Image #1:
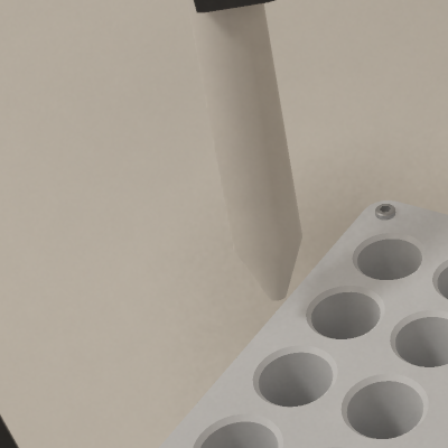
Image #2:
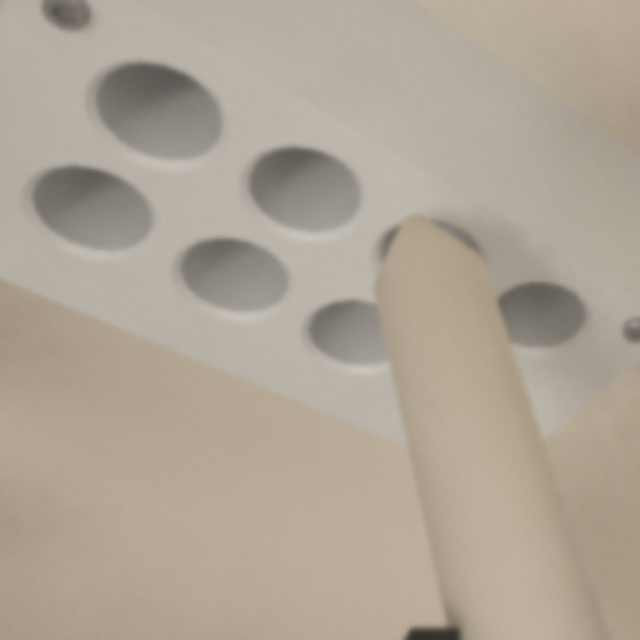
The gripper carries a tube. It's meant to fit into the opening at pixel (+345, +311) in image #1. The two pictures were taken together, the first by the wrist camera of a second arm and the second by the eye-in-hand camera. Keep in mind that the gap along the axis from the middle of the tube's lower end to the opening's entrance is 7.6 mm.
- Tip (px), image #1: (277, 296)
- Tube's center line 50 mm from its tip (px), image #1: (237, 66)
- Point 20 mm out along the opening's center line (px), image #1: (338, 237)
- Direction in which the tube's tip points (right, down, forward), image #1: [0.11, 0.95, 0.31]
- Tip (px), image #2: (415, 224)
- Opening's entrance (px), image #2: (430, 262)
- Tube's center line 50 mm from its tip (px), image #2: (495, 513)
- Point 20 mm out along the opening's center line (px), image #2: (420, 360)
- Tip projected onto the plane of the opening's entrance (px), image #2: (419, 189)
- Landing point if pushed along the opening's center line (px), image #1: (281, 324)
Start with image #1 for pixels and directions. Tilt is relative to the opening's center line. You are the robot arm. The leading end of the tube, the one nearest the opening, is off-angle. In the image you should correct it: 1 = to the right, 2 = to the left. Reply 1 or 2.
2
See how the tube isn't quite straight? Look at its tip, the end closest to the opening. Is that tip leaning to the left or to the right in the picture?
Right
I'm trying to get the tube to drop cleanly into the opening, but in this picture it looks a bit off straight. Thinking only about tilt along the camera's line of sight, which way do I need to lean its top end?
Toward the camera
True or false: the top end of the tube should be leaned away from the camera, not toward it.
False
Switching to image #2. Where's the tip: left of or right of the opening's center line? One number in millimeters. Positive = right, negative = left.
-2.6
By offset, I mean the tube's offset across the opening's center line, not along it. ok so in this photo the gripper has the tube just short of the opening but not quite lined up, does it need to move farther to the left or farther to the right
farther to the right
